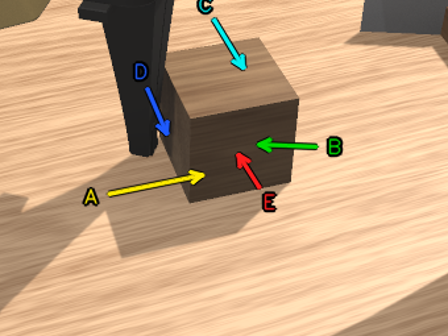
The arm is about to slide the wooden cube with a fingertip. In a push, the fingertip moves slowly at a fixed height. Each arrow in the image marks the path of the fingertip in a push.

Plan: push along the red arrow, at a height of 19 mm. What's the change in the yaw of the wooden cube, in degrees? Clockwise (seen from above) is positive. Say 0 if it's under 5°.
0
